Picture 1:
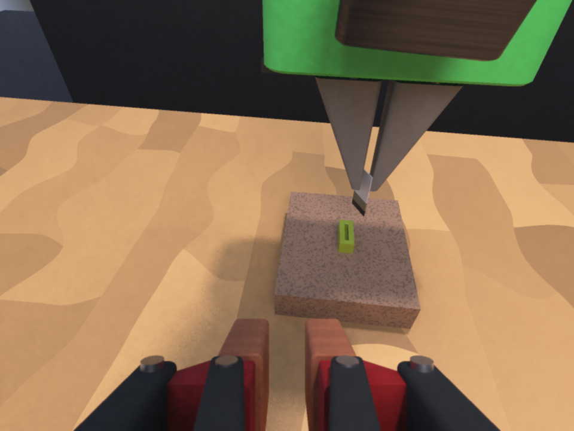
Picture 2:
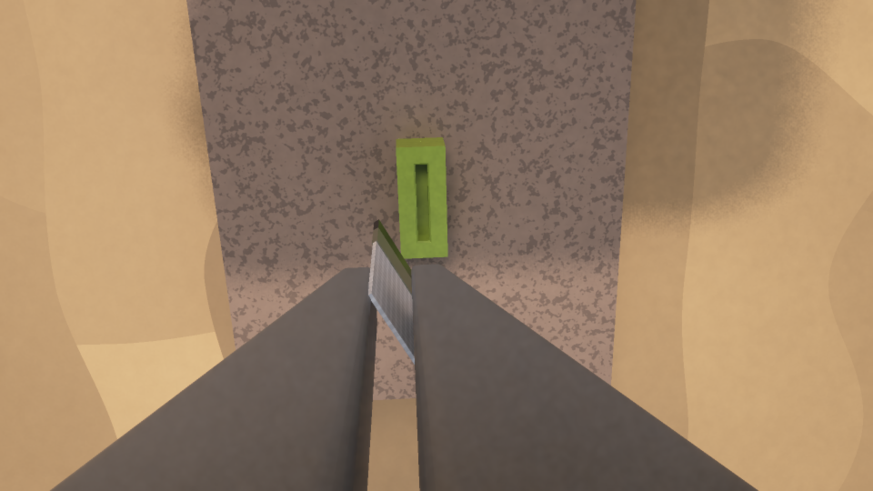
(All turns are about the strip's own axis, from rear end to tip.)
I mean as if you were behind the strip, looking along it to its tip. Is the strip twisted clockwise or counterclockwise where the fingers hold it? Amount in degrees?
Counterclockwise, 28.1 degrees
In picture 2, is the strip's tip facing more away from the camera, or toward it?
Away
